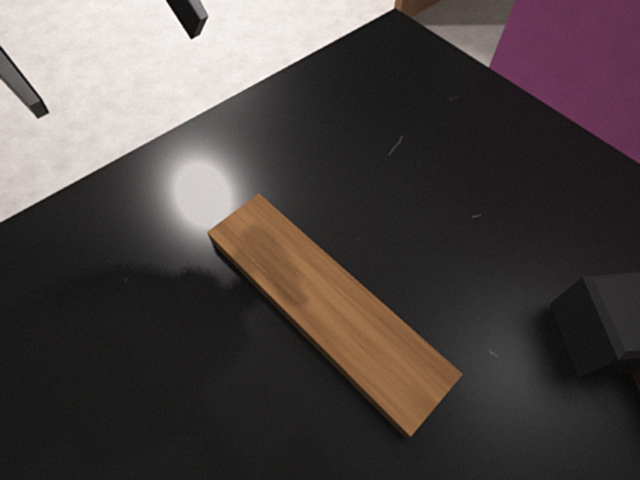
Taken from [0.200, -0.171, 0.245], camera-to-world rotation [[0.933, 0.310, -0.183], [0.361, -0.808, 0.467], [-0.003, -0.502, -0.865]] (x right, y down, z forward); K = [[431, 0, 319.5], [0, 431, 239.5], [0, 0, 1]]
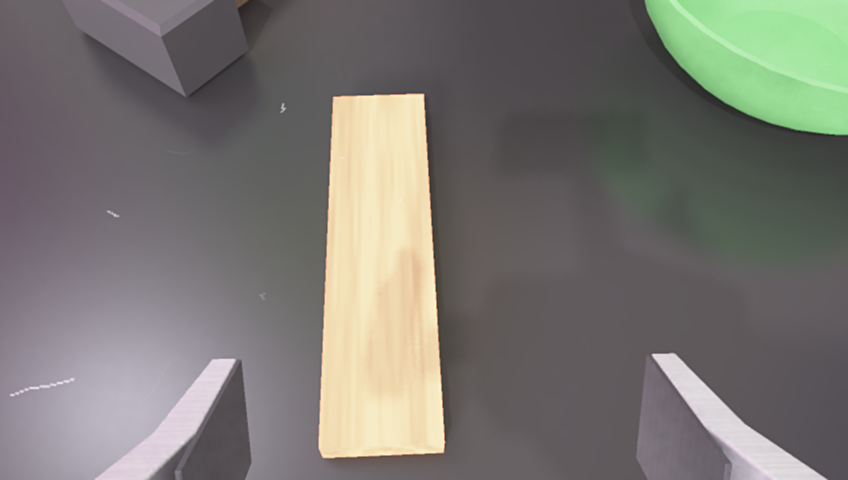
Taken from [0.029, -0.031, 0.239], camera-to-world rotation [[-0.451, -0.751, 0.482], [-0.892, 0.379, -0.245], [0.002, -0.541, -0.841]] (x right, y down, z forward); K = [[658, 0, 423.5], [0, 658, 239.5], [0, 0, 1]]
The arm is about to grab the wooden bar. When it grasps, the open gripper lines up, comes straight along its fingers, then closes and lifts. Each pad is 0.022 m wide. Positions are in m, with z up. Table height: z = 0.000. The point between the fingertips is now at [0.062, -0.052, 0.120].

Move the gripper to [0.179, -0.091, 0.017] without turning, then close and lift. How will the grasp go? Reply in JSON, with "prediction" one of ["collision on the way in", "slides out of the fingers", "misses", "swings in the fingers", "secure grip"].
{"prediction": "secure grip"}

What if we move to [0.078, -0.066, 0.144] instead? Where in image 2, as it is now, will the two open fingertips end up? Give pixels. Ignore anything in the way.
[260, 251] and [688, 246]

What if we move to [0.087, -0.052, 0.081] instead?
[249, 374] and [538, 370]

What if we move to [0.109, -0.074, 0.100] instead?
[289, 236] and [577, 233]

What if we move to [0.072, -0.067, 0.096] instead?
[317, 378] and [637, 374]

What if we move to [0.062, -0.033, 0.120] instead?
[140, 461] and [551, 455]

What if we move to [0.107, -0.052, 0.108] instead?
[196, 260] and [510, 257]

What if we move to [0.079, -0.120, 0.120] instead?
[515, 211] and [841, 208]
